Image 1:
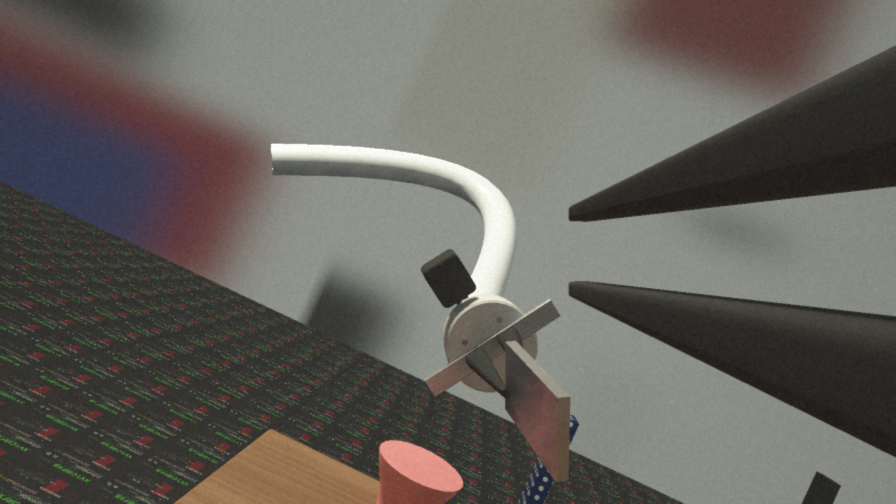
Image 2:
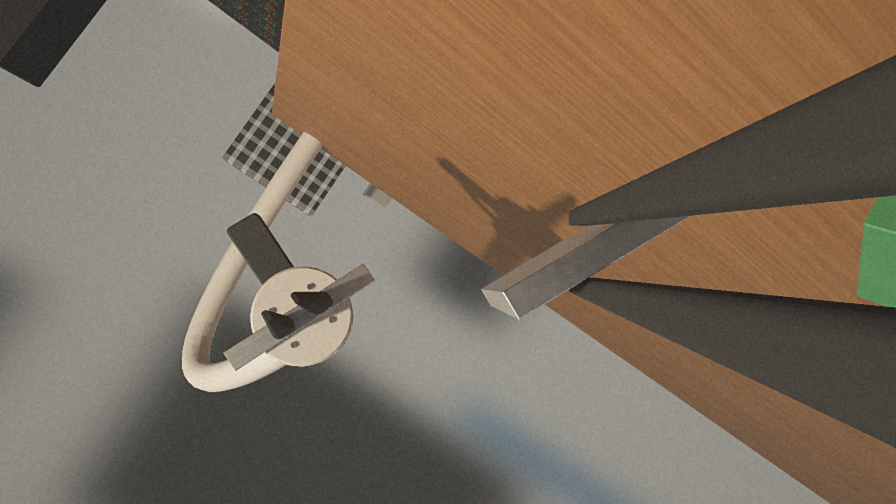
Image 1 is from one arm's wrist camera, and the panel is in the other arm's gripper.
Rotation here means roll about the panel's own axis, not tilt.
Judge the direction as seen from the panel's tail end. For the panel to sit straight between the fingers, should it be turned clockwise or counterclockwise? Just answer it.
Clockwise

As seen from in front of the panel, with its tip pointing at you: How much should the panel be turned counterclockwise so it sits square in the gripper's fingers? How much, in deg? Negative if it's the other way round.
31

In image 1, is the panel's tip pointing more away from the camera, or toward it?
Toward
